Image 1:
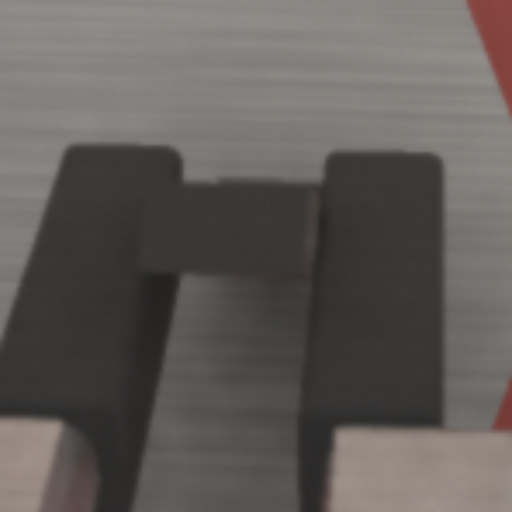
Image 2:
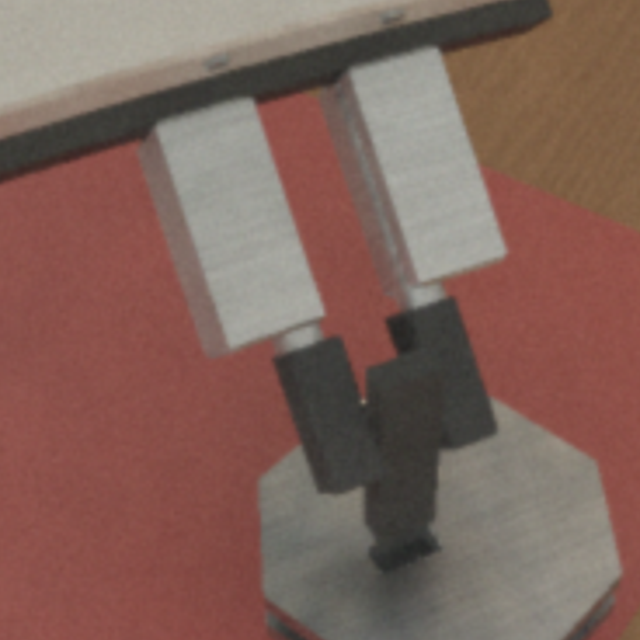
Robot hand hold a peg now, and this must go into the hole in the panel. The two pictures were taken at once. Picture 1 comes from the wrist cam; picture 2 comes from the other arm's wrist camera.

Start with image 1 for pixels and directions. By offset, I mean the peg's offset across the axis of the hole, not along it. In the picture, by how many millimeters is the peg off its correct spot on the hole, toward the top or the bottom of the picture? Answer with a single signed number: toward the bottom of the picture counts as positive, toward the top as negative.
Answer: +2.8 mm
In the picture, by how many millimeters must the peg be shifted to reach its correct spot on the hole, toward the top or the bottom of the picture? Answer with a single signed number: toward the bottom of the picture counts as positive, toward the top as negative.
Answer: -2.8 mm
